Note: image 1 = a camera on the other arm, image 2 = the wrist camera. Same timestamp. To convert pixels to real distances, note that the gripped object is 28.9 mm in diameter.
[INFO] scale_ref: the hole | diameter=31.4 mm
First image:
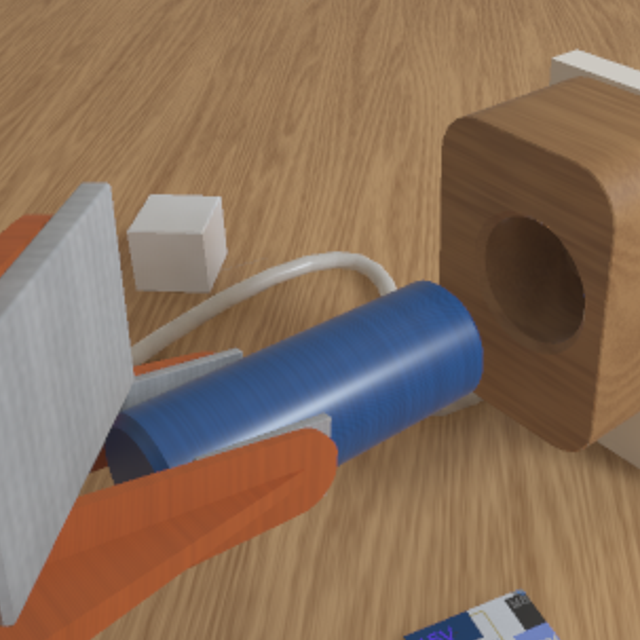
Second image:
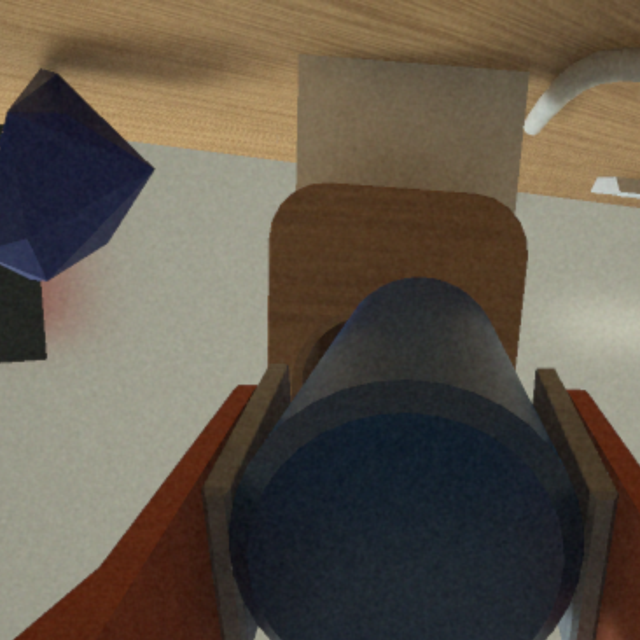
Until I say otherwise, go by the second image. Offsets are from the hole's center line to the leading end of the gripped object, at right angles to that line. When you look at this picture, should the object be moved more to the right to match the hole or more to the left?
left

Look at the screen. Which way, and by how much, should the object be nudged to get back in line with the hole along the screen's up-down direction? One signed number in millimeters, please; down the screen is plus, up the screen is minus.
+10.9 mm

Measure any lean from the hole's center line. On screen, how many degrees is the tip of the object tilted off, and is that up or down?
1.5°, up

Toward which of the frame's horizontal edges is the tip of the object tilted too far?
Toward the top edge
